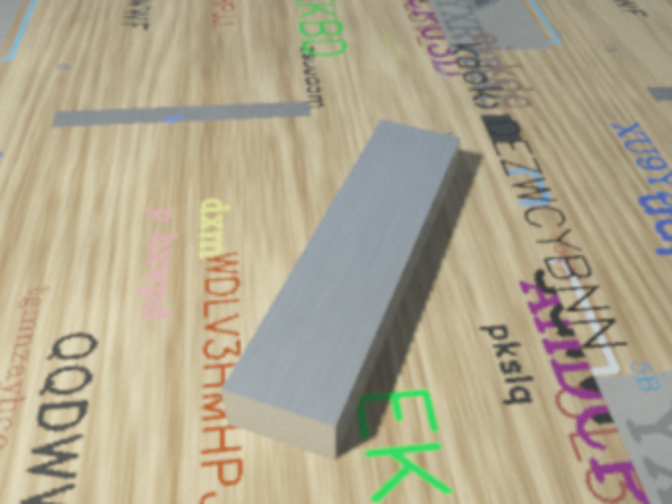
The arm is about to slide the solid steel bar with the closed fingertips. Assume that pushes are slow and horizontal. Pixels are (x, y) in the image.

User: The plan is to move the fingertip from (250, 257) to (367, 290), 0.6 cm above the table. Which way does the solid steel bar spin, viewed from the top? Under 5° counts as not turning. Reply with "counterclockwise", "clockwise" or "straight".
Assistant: counterclockwise
